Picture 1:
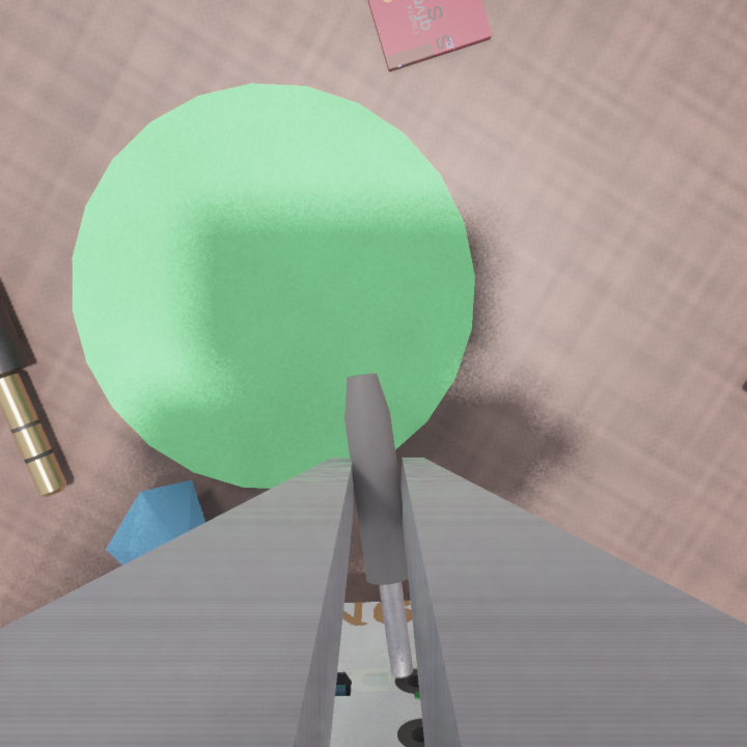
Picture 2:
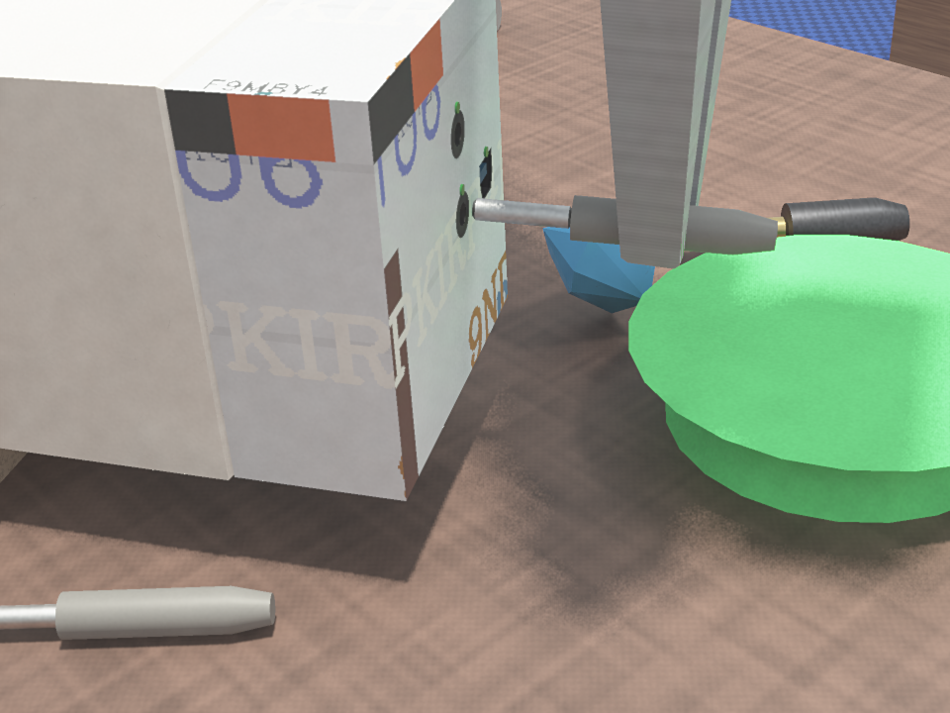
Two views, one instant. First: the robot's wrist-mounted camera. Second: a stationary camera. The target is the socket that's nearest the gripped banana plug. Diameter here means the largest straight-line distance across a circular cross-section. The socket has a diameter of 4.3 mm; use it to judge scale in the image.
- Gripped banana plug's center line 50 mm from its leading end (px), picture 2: (754, 234)
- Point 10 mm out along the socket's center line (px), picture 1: (416, 627)

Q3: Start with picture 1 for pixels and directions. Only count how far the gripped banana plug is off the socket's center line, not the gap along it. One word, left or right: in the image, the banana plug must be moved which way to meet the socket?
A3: right

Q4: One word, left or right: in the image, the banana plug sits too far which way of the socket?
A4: left
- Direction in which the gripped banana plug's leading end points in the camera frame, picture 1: [0.13, 0.99, 0.07]
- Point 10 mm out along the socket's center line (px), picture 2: (516, 219)

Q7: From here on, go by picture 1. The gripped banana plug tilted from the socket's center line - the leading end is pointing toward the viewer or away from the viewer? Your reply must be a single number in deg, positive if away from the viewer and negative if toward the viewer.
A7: -3

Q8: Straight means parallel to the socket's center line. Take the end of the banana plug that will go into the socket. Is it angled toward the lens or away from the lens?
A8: Toward the lens
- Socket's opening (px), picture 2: (462, 214)

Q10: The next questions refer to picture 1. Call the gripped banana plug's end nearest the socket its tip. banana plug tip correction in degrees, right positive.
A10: -6
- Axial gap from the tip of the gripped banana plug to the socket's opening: 1.2 mm
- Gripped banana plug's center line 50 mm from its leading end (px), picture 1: (364, 396)
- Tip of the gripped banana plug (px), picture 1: (402, 674)
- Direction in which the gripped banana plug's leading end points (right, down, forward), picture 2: [-0.98, -0.10, 0.14]
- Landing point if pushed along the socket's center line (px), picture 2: (466, 208)
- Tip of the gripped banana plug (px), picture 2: (473, 208)
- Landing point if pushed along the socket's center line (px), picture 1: (402, 681)
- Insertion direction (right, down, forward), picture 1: [0.04, 0.99, 0.13]
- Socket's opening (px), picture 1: (418, 681)

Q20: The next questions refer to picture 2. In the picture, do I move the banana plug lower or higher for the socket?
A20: Move it lower in the picture.

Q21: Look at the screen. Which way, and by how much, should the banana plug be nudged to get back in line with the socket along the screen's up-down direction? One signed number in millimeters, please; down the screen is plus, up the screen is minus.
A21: +1.2 mm

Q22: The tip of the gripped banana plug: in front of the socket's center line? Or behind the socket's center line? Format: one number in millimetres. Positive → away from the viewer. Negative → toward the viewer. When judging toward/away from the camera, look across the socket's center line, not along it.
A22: 2.5

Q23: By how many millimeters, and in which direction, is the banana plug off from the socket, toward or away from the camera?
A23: 2.5 mm away from the camera
